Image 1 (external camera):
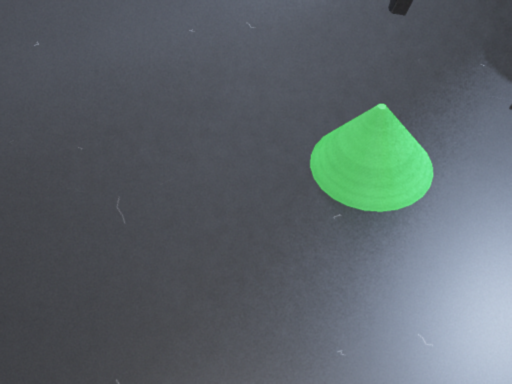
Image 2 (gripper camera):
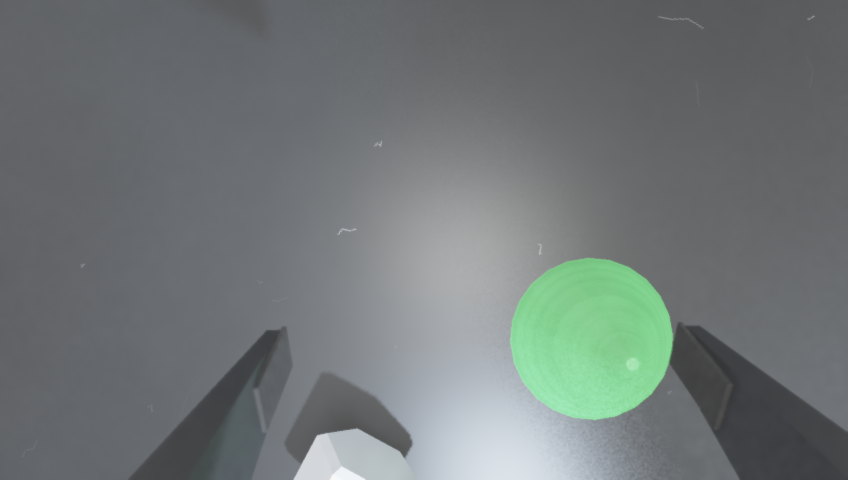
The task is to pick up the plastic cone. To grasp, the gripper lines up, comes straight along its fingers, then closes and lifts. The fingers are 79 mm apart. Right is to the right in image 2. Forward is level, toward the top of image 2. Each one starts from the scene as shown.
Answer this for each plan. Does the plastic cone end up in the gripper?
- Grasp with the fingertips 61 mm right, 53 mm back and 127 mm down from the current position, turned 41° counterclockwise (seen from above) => No.
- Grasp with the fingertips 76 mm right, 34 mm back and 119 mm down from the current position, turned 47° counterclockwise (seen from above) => No.
